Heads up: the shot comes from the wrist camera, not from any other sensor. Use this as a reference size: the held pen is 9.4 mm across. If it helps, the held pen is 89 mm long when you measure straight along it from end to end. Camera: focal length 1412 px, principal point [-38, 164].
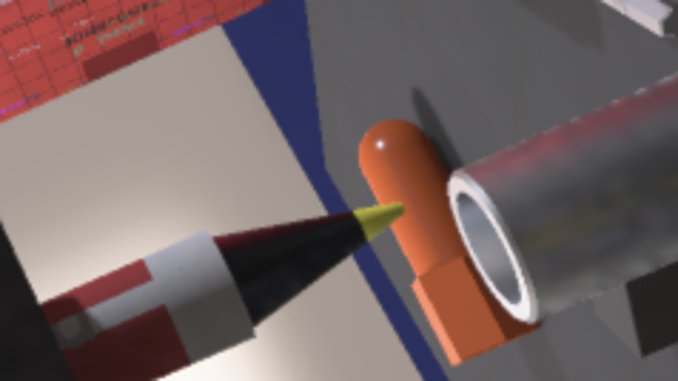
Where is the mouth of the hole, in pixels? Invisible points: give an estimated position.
[487, 248]

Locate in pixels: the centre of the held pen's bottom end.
[402, 207]

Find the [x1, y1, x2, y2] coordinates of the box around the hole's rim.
[456, 191, 521, 305]

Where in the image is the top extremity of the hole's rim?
[459, 191]

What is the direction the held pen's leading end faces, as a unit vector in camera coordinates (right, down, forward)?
[0.91, -0.41, -0.06]

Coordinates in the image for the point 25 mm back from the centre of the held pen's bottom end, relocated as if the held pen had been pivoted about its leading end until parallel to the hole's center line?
[111, 335]

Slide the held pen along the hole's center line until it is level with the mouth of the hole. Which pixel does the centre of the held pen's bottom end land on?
[461, 182]

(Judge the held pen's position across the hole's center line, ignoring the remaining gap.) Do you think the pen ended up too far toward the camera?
Yes

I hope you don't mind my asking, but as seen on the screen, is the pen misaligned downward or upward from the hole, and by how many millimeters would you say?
Upward, 5.5 mm

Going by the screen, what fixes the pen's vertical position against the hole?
Bring it lower
